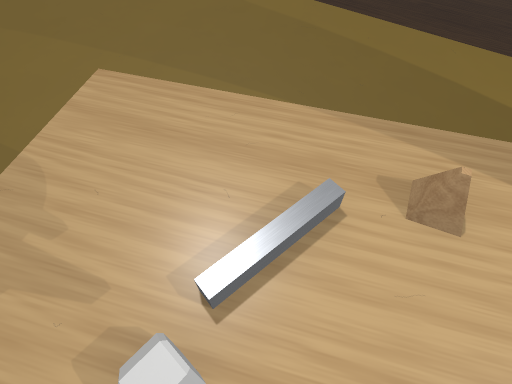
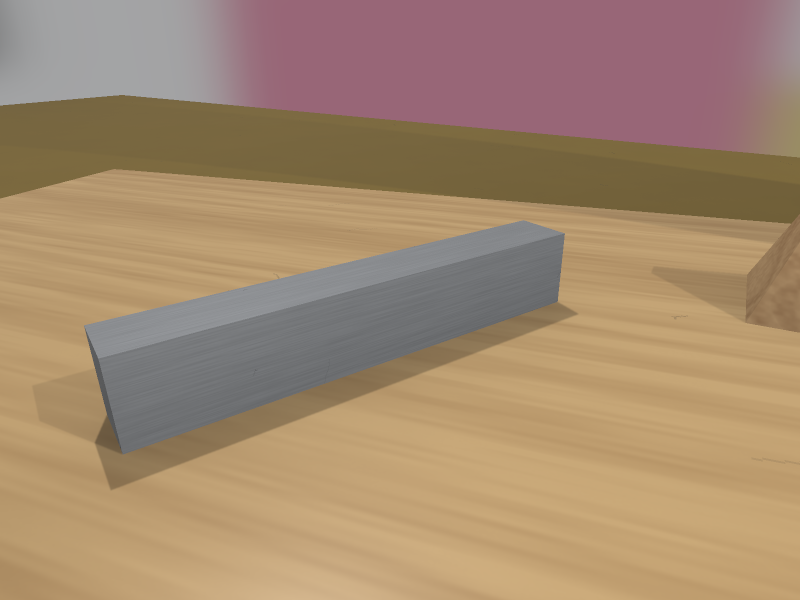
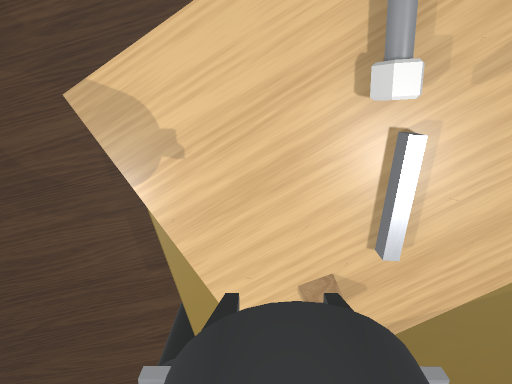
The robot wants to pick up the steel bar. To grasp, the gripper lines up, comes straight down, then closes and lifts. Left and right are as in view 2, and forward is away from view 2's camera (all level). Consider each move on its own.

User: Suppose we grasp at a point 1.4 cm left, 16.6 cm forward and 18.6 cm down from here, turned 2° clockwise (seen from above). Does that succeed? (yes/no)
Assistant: no

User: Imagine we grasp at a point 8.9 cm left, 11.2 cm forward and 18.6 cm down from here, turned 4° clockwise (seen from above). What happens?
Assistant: It's held firmly, and lifts cleanly.

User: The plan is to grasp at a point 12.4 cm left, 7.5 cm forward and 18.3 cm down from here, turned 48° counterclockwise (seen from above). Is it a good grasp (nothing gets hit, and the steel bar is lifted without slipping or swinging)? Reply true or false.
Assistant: false

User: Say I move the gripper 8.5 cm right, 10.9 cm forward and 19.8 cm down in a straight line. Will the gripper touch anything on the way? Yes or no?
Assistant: Yes

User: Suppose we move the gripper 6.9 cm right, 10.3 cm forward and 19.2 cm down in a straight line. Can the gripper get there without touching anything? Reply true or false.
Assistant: false

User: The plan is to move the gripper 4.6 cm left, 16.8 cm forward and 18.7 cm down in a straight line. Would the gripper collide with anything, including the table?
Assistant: Yes
